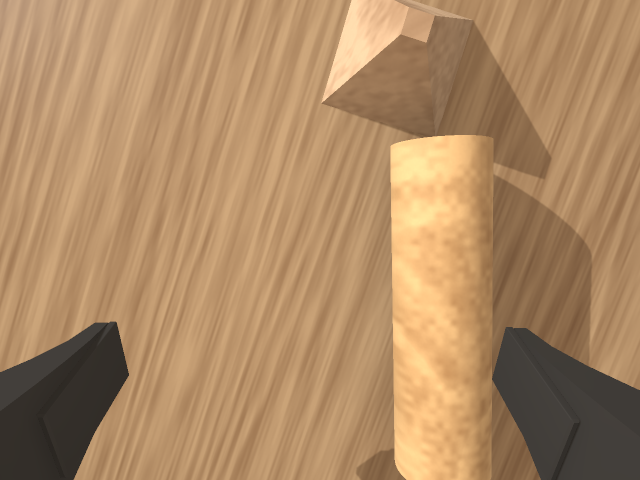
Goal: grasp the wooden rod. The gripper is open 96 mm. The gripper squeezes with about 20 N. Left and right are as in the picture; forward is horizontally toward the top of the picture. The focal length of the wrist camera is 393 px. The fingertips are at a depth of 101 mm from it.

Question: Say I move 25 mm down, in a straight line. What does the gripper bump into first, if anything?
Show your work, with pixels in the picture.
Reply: Path of the gripper's tip: (312, 350) to (312, 322)
Height above the table: 41 mm to 16 mm
After 10 mm, a finger hits the wooden rod at (478, 362).
Answer: The wooden rod
